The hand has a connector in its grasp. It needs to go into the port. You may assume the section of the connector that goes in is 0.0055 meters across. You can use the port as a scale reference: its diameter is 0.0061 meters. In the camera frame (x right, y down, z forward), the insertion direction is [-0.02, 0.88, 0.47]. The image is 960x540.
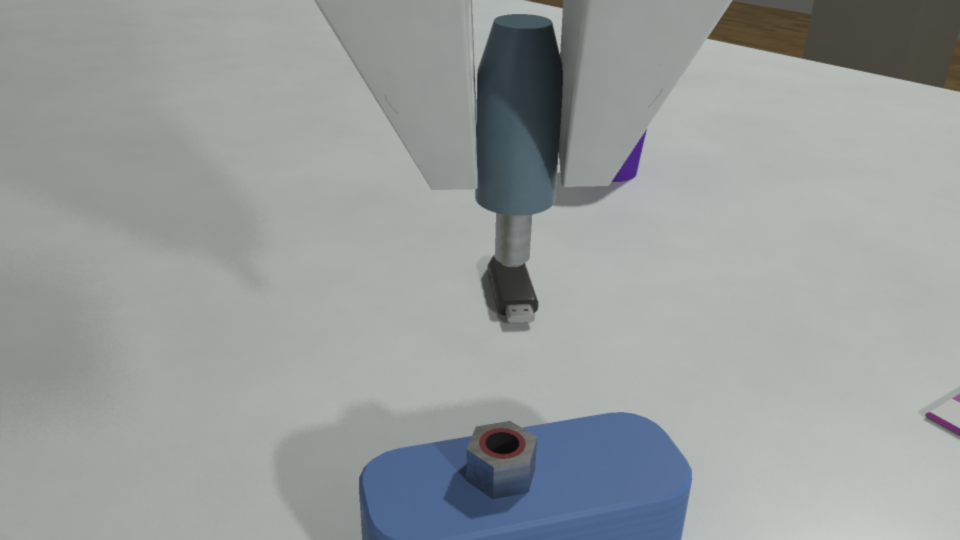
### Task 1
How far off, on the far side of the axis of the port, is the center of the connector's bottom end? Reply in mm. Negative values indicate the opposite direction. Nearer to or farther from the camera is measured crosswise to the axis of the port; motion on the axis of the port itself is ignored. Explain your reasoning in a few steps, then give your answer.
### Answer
Leading end at (511, 260), port at (502, 443)
Gap along the axis ≈ 36.9 mm
Pushed straight in, it lands at (504, 445)
Its miss has a component of 2.3 px closer to the camera
Scale that way ≈ 3.67 px/mm
Offset = 2.3 / 3.67 = 0.6 mm
=> -0.6

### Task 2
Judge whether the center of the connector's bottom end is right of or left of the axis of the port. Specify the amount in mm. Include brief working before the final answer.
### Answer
Leading end at (511, 260), port at (502, 443)
Gap along the axis ≈ 36.9 mm
Pushed straight in, it lands at (504, 445)
Its miss has a component of 1.9 px right
Scale that way ≈ 5.62 px/mm
Offset = 1.9 / 5.62 = 0.3 mm
=> right, 0.3 mm

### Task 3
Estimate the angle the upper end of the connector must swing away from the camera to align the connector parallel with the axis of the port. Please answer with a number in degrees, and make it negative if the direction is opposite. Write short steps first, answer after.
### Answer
Leading end at (511, 260)
30 mm back along its center line: (520, 73)
If it were straight, that would be at (520, 70)
The difference has a component of 2.6 px closer to the camera
At about 1.84 px/mm, that's 2.6 / 1.84 = 1.4 mm
Its upper end leans asin(1.4 / 30) = 3° that way, so its leading end points farther from the camera
=> 3
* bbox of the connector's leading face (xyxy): [499, 254, 524, 267]
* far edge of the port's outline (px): (502, 432)
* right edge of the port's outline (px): (519, 444)
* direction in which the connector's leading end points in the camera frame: [-0.02, 0.86, 0.51]
